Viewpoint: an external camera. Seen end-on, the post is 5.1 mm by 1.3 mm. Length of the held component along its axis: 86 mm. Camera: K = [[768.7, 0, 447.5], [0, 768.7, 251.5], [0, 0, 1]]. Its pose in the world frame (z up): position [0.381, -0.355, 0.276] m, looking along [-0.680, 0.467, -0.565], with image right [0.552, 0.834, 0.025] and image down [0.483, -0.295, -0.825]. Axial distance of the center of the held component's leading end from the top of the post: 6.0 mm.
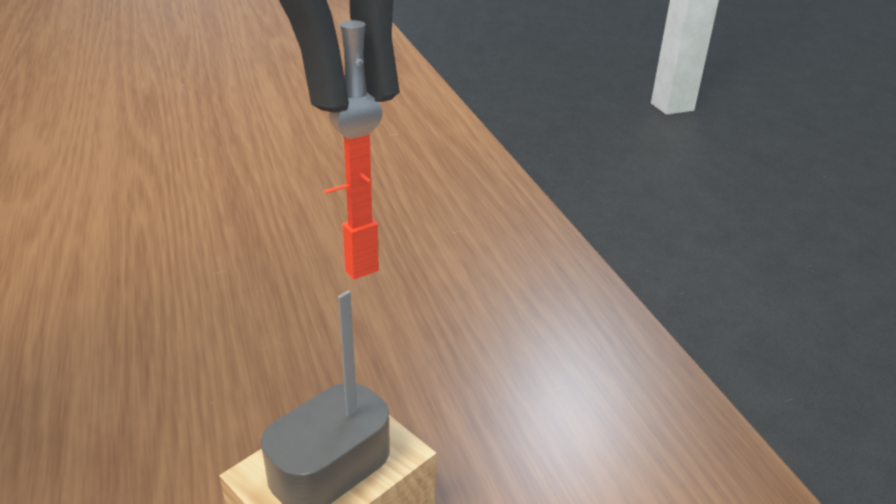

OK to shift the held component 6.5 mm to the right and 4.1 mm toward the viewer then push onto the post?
Not yet. That move goes the wrong way. Roll the held component 10 deg anticlockwise, as seen from its tail end. Shift the held component 6.5 mm to the left and 4.1 mm toward the viewer. Then push it straight on.
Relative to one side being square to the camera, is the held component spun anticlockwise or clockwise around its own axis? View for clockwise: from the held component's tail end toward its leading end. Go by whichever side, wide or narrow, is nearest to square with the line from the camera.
anticlockwise
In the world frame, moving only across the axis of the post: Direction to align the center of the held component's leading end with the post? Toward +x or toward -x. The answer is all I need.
+x
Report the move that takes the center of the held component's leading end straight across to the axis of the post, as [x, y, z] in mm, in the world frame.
[0.9, -7.7, 0.0]
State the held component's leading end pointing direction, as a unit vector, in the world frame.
[0.00, -0.01, -1.00]
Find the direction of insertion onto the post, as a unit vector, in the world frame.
[0.00, 0.00, -1.00]
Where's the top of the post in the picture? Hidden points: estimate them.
(344, 293)
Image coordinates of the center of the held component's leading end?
(362, 271)
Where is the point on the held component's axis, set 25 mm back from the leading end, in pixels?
(359, 209)
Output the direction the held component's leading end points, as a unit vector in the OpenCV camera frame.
[-0.03, 0.83, 0.56]
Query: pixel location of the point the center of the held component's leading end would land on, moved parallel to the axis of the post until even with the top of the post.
(362, 285)
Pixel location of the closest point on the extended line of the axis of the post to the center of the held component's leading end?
(343, 279)
